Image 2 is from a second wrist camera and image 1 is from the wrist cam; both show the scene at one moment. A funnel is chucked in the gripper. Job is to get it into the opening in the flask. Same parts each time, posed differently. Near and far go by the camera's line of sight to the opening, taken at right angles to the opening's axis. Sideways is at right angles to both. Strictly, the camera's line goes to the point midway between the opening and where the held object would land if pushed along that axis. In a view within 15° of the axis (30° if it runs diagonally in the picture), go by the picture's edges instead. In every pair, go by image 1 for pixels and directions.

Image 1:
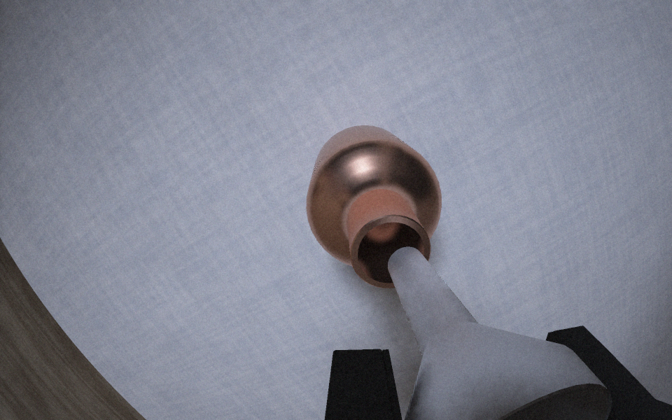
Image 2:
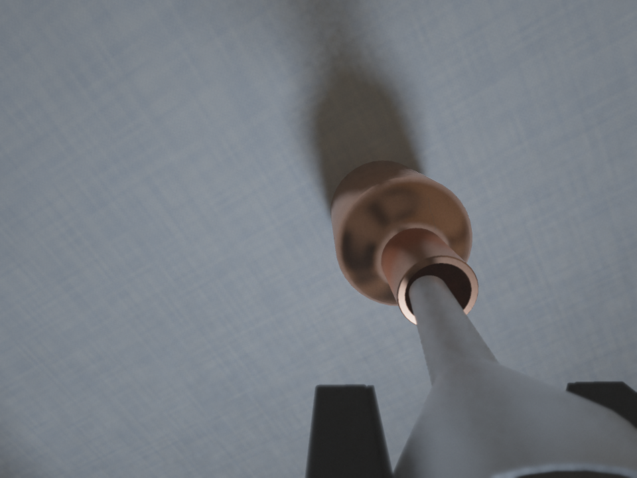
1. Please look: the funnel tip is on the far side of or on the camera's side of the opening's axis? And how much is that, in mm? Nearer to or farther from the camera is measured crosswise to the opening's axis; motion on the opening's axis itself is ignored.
3.5 mm to the far side
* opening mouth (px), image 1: [391, 253]
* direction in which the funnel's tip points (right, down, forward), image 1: [-0.09, -0.31, 0.94]

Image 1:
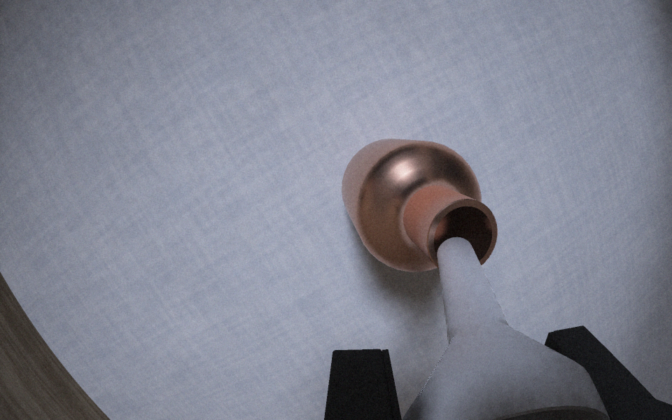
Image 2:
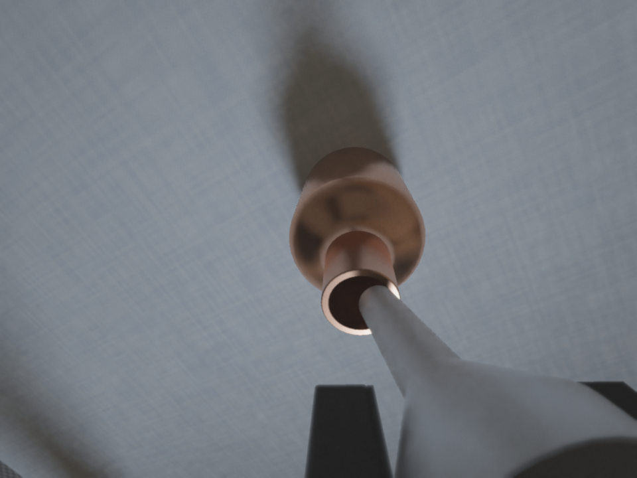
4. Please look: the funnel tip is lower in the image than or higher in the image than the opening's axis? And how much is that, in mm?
3.6 mm lower
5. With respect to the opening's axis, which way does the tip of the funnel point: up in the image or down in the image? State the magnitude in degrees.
11° up
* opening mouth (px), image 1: [464, 238]
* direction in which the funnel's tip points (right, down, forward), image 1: [0.14, -0.38, 0.91]

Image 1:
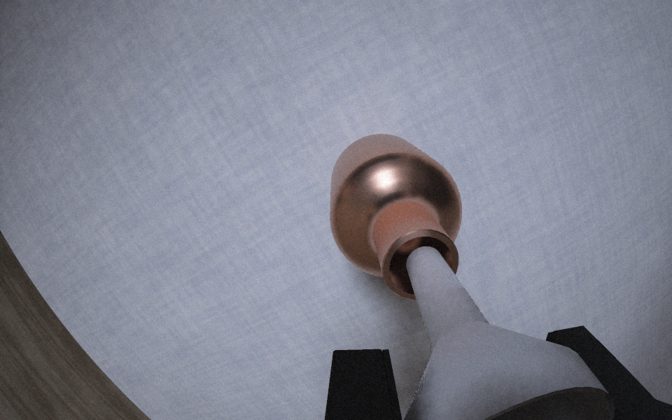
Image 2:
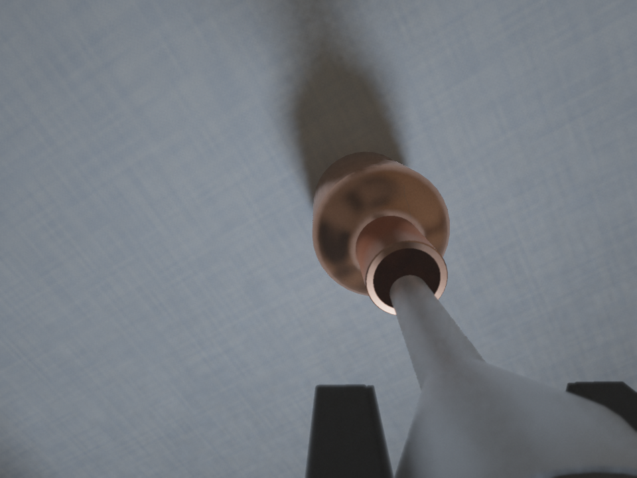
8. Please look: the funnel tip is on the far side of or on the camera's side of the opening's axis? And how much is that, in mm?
2.5 mm to the camera's side
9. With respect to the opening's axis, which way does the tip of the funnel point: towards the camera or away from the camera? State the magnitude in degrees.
0°
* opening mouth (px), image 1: [421, 266]
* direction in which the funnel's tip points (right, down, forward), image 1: [-0.01, -0.32, 0.95]

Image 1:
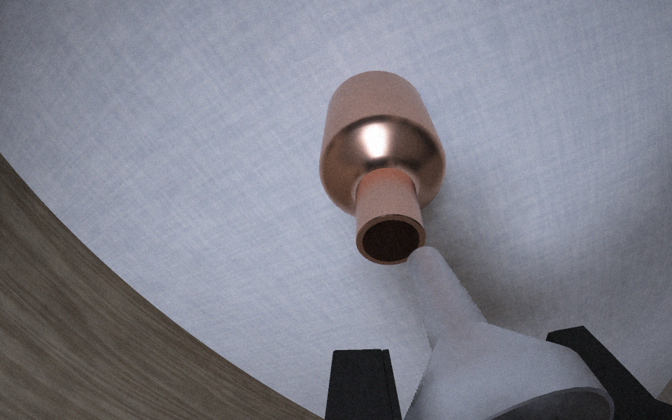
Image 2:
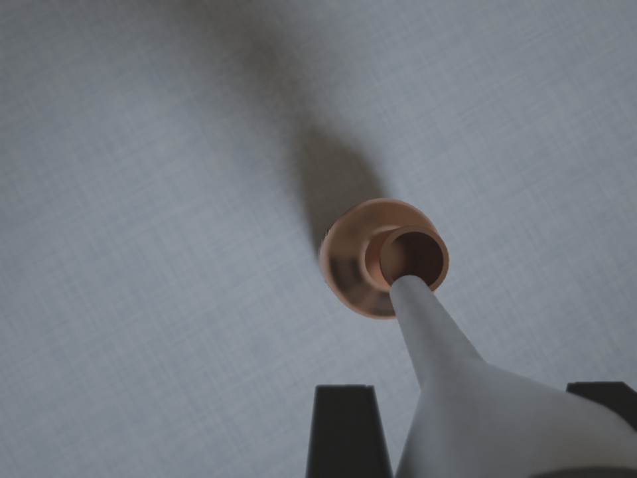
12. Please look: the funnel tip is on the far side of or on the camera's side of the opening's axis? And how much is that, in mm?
7.2 mm to the camera's side
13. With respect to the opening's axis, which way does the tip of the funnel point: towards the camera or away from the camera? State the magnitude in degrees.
20° away
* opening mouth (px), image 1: [391, 241]
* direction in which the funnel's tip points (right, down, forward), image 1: [0.00, -0.32, 0.95]

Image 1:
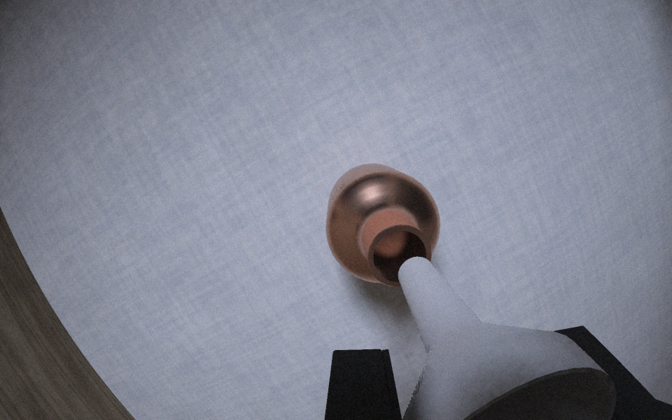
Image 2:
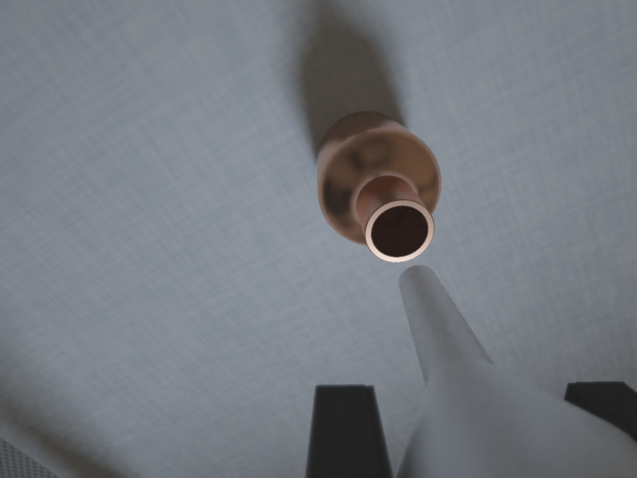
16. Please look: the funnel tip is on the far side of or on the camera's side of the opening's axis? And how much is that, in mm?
3.0 mm to the camera's side
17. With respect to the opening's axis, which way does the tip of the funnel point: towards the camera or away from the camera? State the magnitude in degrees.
4° towards
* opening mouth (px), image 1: [400, 257]
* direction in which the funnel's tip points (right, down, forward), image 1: [-0.04, -0.24, 0.97]

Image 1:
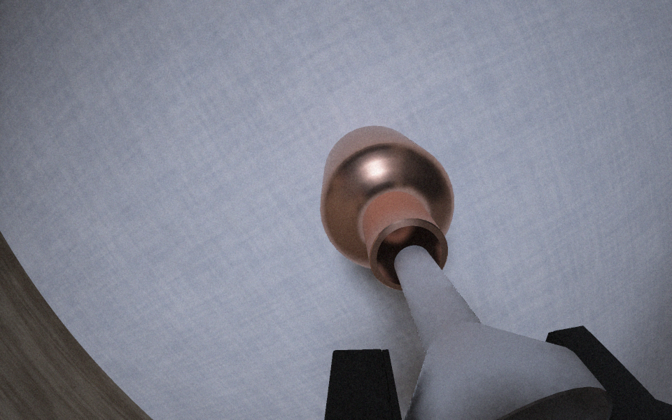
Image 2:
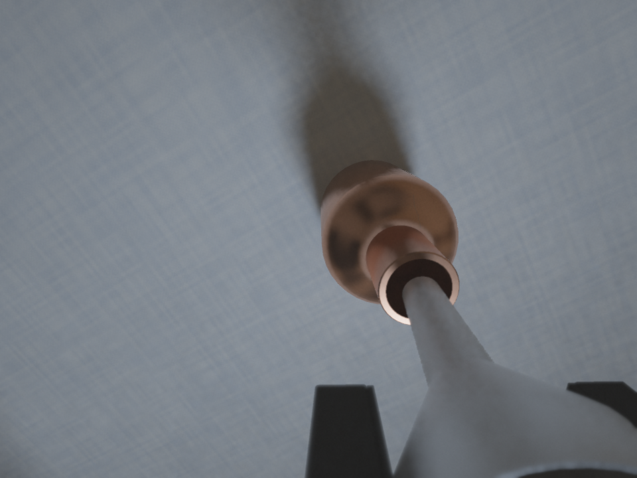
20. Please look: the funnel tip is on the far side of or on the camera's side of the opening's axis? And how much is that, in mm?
0.4 mm to the far side
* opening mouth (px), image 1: [409, 256]
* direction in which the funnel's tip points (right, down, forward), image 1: [-0.06, -0.32, 0.94]
